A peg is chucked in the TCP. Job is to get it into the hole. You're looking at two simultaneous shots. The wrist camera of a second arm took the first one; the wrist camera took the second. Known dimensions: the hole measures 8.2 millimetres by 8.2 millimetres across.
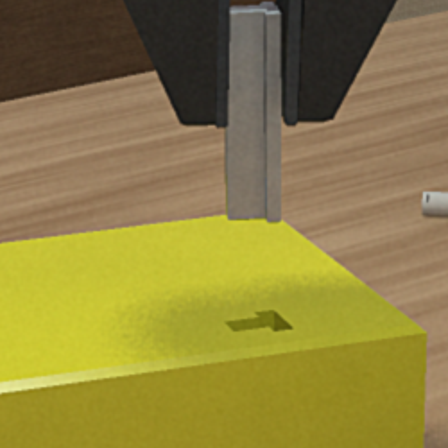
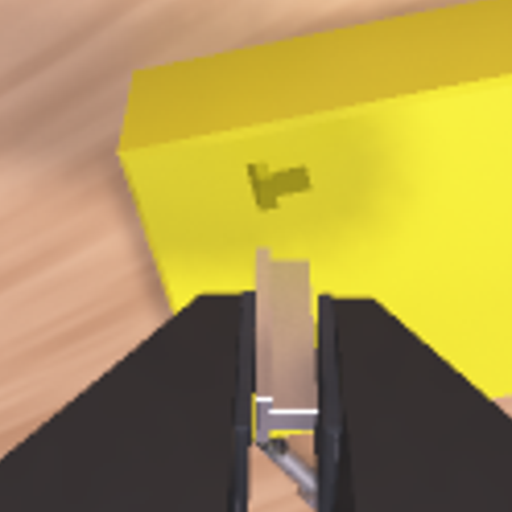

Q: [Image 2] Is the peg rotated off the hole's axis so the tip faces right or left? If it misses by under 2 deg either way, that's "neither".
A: neither
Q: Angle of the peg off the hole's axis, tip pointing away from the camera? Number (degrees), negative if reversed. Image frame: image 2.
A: 0
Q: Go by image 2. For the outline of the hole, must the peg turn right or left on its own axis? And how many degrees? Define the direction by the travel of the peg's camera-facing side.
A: left, 14 deg
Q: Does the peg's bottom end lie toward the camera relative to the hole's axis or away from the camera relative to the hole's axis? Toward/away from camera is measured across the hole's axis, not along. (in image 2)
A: away
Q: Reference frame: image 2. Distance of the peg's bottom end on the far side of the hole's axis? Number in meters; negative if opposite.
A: 0.0043
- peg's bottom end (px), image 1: (252, 217)
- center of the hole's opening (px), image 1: (256, 322)
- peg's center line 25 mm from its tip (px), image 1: (250, 40)
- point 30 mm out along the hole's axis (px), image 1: (254, 115)
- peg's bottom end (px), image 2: (281, 268)
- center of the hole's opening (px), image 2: (280, 183)
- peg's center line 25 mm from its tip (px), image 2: (285, 395)
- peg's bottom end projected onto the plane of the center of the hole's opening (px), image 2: (279, 208)
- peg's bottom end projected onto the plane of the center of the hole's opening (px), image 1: (253, 312)
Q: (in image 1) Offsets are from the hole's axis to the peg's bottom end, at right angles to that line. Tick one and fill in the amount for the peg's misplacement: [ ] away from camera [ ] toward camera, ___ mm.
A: Away from camera, 4.3 mm
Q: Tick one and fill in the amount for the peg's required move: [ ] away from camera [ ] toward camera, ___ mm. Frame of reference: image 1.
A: Toward camera, 4.3 mm
